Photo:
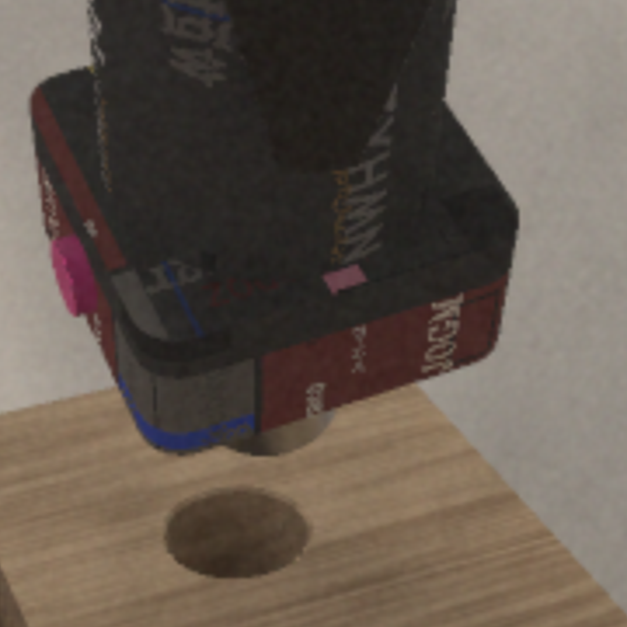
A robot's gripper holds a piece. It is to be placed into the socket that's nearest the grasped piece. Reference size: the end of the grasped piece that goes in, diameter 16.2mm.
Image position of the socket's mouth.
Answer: [236, 530]

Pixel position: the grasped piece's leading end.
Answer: [263, 400]

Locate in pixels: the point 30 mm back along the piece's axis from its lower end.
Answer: [267, 206]

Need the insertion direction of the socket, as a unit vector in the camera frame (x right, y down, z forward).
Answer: [0.02, 0.82, 0.57]

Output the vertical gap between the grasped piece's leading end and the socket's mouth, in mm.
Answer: 16.9 mm

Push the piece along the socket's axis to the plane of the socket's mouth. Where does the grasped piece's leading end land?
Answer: [267, 523]

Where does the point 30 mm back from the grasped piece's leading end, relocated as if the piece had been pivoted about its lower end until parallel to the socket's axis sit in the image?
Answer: [256, 147]

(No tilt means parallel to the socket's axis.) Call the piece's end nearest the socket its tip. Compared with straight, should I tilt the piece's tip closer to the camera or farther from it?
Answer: Closer to the camera.

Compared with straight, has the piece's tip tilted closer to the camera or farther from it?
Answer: Farther from the camera.

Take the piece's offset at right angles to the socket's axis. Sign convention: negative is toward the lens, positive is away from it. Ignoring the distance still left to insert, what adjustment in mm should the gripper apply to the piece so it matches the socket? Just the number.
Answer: -1.2

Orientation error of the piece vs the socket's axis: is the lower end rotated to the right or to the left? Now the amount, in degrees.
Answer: left, 1.5°

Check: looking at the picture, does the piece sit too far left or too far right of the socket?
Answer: Too far right
